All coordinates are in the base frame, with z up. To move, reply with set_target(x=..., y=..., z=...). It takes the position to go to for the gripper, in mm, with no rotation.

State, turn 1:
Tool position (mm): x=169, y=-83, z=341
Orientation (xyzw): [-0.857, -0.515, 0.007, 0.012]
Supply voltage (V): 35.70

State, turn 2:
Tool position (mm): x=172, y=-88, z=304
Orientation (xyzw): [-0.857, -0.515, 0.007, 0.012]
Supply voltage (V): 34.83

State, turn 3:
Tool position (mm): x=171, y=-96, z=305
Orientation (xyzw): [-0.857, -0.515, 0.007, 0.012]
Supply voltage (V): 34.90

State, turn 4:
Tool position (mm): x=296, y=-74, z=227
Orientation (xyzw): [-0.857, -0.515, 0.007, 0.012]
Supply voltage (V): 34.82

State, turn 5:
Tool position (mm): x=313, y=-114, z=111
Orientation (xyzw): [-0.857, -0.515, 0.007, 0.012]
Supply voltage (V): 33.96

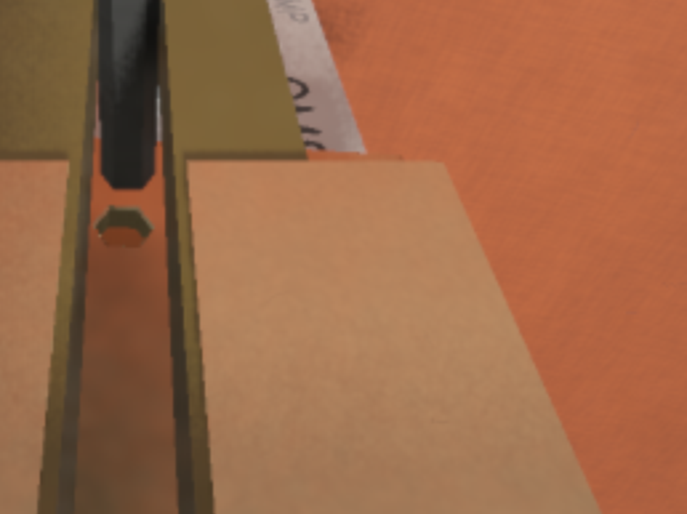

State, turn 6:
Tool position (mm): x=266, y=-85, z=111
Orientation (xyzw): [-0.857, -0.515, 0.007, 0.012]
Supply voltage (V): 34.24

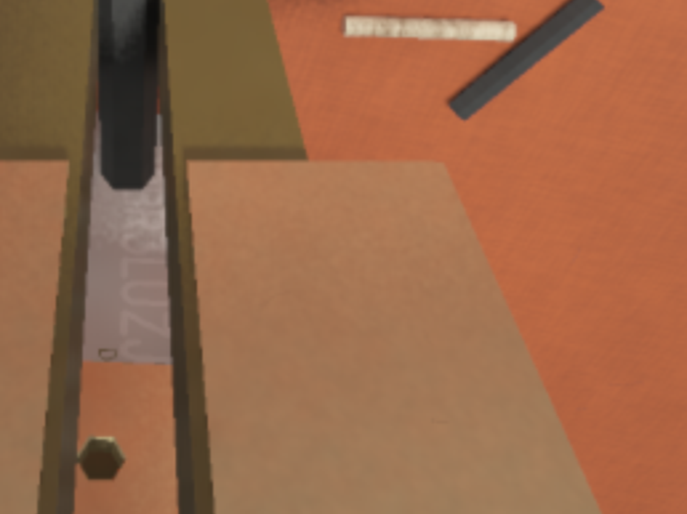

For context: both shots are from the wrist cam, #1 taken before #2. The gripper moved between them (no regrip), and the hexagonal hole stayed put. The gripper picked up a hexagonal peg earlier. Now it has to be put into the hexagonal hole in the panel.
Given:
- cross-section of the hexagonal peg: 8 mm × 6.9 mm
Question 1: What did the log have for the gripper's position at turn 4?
x=296, y=-74, z=227
